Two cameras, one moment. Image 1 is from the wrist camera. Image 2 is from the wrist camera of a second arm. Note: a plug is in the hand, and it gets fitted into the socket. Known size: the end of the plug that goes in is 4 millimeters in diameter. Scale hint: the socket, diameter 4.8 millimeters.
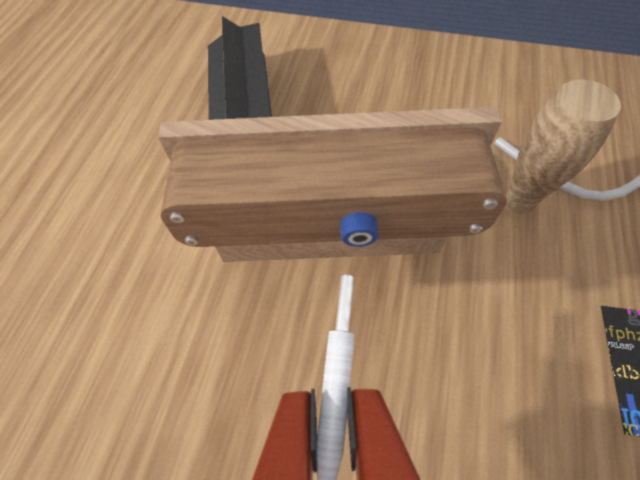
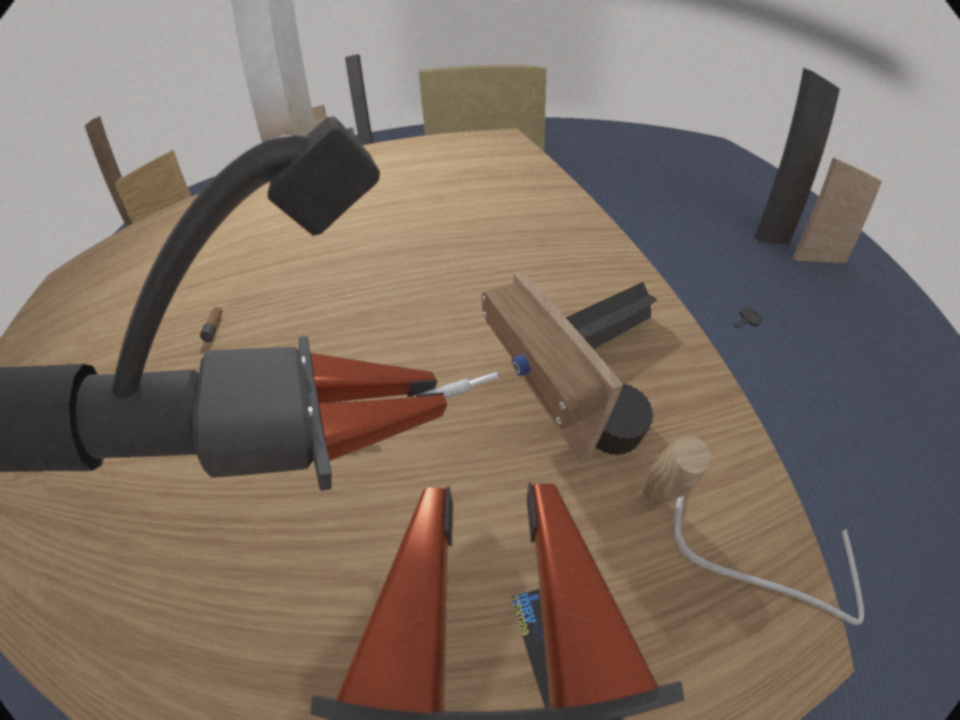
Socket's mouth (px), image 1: [360, 238]
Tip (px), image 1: [347, 275]
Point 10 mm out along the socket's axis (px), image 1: [362, 267]
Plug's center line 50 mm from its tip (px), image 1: [329, 453]
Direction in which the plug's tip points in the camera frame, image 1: [0.12, -0.93, 0.35]
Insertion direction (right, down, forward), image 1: [-0.03, -0.87, 0.49]
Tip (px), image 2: [498, 374]
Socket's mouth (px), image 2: [516, 367]
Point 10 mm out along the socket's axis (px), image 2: [500, 373]
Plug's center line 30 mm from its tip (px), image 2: [449, 391]
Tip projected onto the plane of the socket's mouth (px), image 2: [512, 369]
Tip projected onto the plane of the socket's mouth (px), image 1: [346, 249]

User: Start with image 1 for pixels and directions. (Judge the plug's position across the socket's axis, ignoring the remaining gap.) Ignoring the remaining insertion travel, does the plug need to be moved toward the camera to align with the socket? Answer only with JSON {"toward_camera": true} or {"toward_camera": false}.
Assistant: {"toward_camera": true}

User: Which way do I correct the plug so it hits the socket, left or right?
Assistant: right

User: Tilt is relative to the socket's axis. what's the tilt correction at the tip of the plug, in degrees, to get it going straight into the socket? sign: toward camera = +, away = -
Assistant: -8°

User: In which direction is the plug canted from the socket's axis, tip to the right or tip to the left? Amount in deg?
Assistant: Right, 10°

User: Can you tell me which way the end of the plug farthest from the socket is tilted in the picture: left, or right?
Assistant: Left
